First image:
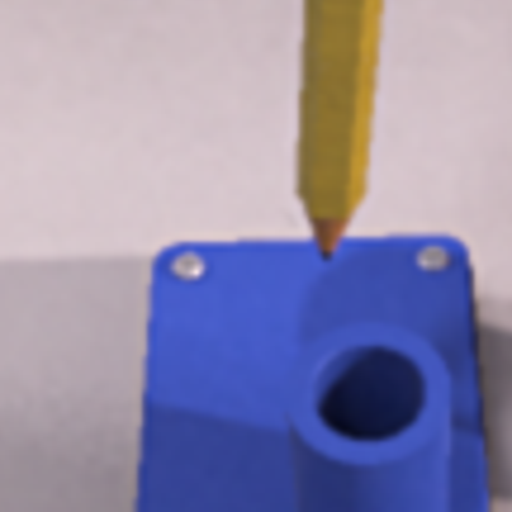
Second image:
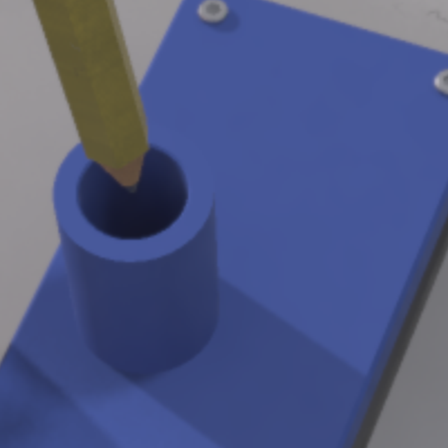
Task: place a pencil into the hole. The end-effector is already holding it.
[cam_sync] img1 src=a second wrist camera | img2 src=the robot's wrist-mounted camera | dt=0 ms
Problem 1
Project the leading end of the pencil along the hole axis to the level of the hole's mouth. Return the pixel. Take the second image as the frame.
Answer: (140, 256)

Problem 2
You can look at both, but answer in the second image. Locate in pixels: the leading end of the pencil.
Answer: (132, 189)

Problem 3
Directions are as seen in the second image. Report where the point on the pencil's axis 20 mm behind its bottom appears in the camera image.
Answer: (103, 95)

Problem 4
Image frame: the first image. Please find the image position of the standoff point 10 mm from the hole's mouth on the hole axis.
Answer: (367, 345)

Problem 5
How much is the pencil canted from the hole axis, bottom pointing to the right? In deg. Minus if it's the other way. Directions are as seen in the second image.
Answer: 5.4

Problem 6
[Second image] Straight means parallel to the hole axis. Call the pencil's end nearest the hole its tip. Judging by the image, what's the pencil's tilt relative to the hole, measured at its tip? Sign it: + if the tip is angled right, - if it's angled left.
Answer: 5.4°

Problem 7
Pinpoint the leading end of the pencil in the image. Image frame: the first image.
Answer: (326, 259)

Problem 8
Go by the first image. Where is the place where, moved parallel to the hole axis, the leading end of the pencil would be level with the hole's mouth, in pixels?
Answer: (330, 335)

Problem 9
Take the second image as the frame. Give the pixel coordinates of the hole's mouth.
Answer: (133, 190)

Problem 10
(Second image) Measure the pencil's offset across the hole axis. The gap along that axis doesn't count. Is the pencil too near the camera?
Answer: Yes

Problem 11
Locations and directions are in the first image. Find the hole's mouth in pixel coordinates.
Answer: (368, 391)

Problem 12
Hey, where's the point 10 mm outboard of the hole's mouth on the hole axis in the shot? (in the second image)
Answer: (128, 147)

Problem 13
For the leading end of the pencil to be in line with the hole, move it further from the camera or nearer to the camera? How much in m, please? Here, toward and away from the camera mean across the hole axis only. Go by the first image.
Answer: 0.008 m nearer

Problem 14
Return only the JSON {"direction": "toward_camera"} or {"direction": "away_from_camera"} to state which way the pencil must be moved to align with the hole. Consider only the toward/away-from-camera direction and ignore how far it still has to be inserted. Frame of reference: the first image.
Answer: {"direction": "toward_camera"}
